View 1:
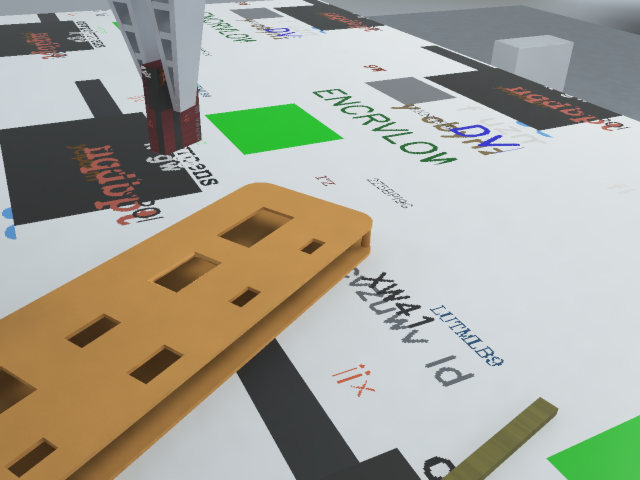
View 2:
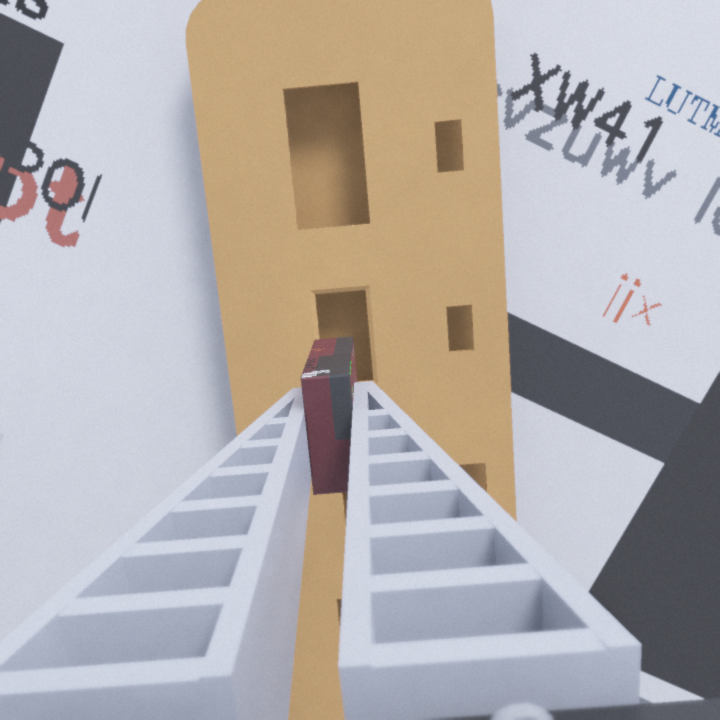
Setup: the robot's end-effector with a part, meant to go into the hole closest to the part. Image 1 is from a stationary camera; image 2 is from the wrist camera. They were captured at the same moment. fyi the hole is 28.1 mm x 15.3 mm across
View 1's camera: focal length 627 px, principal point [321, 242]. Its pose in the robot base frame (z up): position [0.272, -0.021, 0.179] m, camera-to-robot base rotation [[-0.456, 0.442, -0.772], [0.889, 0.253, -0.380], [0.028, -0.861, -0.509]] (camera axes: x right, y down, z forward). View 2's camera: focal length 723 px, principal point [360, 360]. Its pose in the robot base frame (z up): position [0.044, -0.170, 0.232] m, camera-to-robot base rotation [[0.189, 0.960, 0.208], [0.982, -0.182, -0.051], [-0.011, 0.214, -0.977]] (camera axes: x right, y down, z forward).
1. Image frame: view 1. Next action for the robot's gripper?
It's lined up and straight, so slide it straight in.
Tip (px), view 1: [176, 145]
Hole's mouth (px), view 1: [185, 271]
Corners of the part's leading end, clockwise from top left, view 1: [150, 151], [187, 136], [201, 140], [165, 156]
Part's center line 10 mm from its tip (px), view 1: [174, 122]
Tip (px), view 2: [338, 385]
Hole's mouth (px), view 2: [344, 338]
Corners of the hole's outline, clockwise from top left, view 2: [314, 294], [365, 290], [373, 381], [323, 385]
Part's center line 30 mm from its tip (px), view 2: [332, 427]
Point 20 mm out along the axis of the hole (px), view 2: [342, 352]
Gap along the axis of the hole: 61.6 mm
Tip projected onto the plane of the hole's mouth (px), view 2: [346, 334]
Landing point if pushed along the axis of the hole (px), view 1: [188, 270]
